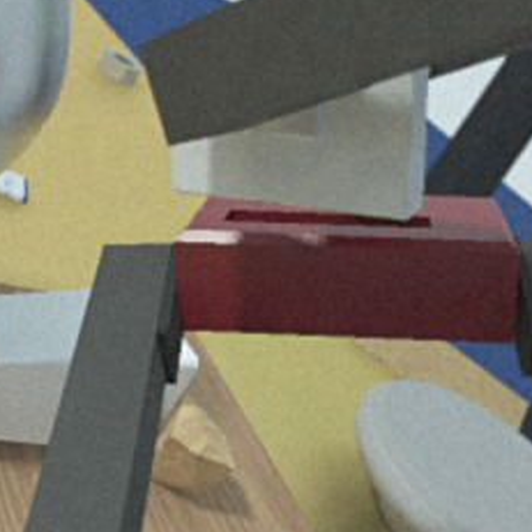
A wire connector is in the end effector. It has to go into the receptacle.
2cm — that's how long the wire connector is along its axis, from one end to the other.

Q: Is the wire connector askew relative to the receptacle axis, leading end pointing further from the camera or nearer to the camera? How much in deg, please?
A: 0°

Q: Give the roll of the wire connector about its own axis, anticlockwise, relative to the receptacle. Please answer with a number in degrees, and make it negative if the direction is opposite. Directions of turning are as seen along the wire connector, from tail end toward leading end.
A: -19

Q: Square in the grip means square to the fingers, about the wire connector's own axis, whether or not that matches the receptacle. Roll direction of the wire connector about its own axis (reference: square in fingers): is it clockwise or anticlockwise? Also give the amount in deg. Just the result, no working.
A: 12° anticlockwise

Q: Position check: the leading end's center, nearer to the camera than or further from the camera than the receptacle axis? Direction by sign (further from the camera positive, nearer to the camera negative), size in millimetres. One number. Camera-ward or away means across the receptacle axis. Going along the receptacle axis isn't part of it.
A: -27.3

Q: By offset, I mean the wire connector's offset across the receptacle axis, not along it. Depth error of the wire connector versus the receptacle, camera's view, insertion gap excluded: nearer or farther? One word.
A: nearer

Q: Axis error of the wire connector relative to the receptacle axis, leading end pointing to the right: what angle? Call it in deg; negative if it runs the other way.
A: 0
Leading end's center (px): [294, 199]
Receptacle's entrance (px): [328, 218]
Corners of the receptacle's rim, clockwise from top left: [230, 209], [429, 216], [431, 228], [222, 221]
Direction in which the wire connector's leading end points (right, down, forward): [-0.02, 0.96, 0.28]
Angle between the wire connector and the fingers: 69°
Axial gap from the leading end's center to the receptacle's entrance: 10.3 mm
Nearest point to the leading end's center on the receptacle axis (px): [329, 155]
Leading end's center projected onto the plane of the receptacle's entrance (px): [293, 275]
